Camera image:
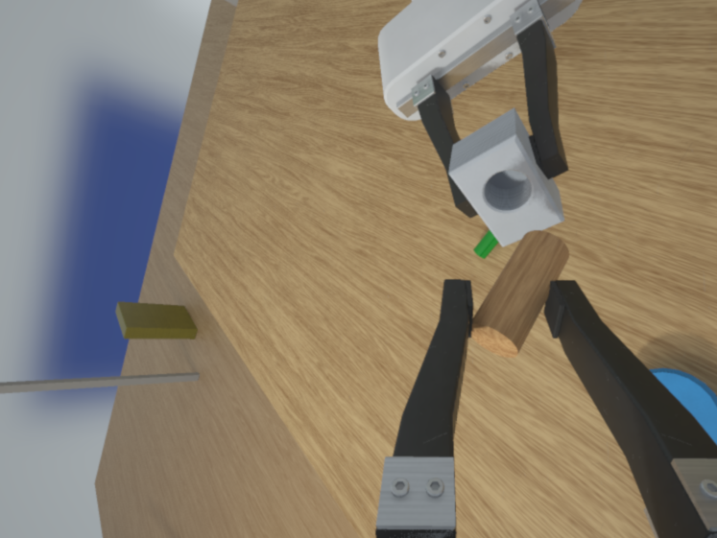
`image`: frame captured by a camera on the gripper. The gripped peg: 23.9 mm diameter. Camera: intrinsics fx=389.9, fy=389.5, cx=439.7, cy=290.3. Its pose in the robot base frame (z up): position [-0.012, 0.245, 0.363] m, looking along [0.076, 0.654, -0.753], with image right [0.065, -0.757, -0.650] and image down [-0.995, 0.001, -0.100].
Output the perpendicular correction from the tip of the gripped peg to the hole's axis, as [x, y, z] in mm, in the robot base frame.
[6.0, 10.3, 17.1]
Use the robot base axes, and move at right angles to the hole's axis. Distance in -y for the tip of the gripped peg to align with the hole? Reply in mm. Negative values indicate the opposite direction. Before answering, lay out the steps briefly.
Move right ≈ -16.1 mm, along [0.12, -0.88, -0.45]
Move away from the camera ≈ -13.2 mm, along [-0.60, 0.30, -0.74]
y: -16.1 × -0.88 + -13.2 × 0.3 = 10.2 mm
So: -10.2
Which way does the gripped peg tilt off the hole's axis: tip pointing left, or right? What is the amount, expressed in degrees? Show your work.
Tip at (545,248)
50 mm back along its center line: (497,330)
If it were straight, that would be at (555,332)
The difference has a component of 57.4 px left
At about 2.48 px/mm, that's 57.4 / 2.48 = 23.1 mm
Its rear end leans asin(23.1 / 50) = 28° that way, so its tip points right
So: Right, 28°
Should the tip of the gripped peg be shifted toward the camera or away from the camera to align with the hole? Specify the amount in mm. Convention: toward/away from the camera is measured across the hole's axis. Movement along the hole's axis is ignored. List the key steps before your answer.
Tip at (545,248), hole at (507,192)
Gap along the axis ≈ 31.6 mm
Pushed straight in, it lands at (540,209)
Its miss has a component of 21.0 px away from the camera
Scale that way ≈ 1.58 px/mm
Offset = 21.0 / 1.58 = 13.3 mm
So: Toward, 13.3 mm
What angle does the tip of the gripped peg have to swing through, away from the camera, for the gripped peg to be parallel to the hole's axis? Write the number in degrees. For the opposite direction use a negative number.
7
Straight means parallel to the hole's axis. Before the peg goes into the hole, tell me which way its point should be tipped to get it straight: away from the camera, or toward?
Away
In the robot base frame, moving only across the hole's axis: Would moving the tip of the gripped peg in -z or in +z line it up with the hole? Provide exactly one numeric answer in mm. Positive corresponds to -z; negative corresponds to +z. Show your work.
Move right ≈ -16.1 mm, along [0.12, -0.88, -0.45]
Move away from the camera ≈ -13.2 mm, along [-0.60, 0.30, -0.74]
z: -16.1 × -0.45 + -13.2 × -0.74 = 17.0 mm
So: -17.0
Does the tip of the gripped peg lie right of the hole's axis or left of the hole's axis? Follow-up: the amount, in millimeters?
Right, 16.1 mm
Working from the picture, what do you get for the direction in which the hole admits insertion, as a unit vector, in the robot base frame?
[0.79, 0.36, -0.50]
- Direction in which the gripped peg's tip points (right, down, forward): [0.52, -0.75, 0.41]
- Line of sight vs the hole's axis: 33°
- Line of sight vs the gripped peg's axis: 53°
